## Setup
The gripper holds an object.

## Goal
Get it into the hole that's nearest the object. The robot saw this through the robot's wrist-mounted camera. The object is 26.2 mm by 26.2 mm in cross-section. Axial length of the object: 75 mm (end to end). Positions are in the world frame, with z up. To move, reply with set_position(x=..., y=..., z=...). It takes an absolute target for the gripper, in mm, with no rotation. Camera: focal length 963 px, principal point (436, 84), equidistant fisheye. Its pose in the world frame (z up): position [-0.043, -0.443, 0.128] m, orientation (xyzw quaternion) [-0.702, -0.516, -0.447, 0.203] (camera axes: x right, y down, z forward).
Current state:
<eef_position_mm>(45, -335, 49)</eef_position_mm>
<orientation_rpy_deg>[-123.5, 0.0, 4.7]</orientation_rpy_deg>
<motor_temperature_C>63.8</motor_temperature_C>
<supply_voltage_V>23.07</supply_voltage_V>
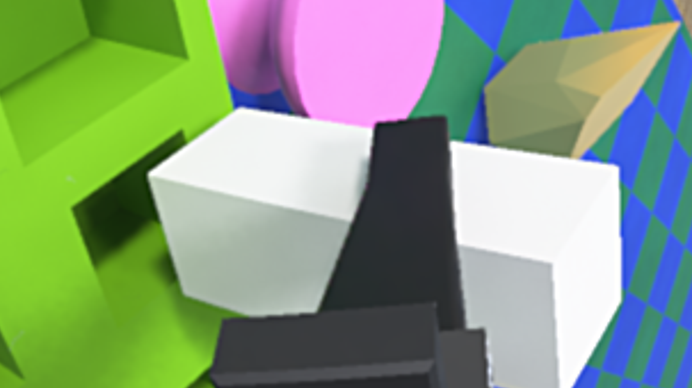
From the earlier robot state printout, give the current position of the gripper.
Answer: (45, -335, 49)
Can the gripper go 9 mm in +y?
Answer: set_position(x=45, y=-326, z=49)
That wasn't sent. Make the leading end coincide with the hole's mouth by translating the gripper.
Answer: set_position(x=51, y=-342, z=37)
